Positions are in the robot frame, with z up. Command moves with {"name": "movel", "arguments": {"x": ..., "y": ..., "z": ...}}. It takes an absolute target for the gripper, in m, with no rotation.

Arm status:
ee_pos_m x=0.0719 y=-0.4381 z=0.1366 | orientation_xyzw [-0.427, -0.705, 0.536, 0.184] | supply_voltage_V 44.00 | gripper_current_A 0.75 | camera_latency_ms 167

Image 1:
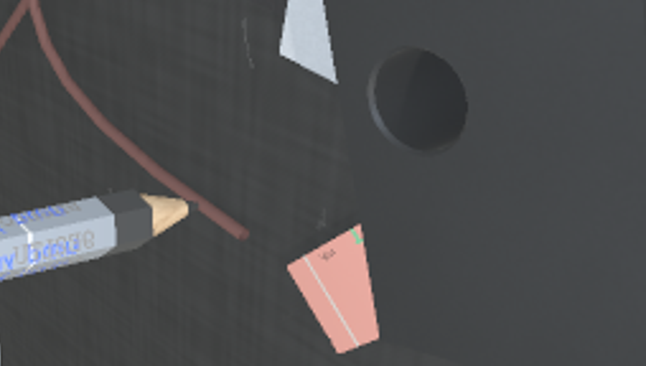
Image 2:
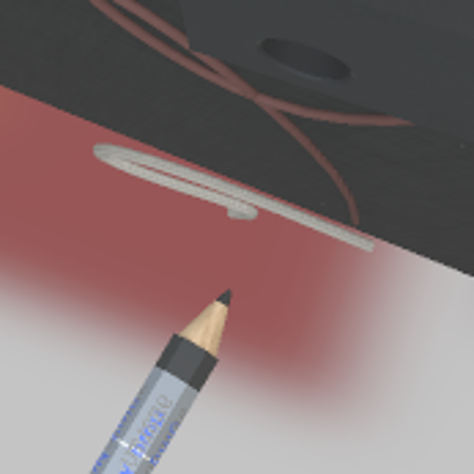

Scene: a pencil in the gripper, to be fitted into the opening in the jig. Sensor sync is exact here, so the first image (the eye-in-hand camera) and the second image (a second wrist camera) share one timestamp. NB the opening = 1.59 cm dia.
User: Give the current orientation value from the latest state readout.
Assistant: [-0.427, -0.705, 0.536, 0.184]

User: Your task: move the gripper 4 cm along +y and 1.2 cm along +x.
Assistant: {"name": "movel", "arguments": {"x": 0.0839, "y": -0.3981, "z": 0.1366}}

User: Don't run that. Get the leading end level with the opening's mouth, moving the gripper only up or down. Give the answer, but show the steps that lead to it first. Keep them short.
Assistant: Now at x=0.0719 y=-0.4381 z=0.1366
Move by x=0.0000 y=0.0000 z=-0.0395
x: 0.0719 + 0.0000 = 0.0719
y: -0.4381 + 0.0000 = -0.4381
z: 0.1366 - 0.0395 = 0.0971
Answer: {"name": "movel", "arguments": {"x": 0.0719, "y": -0.4381, "z": 0.0971}}
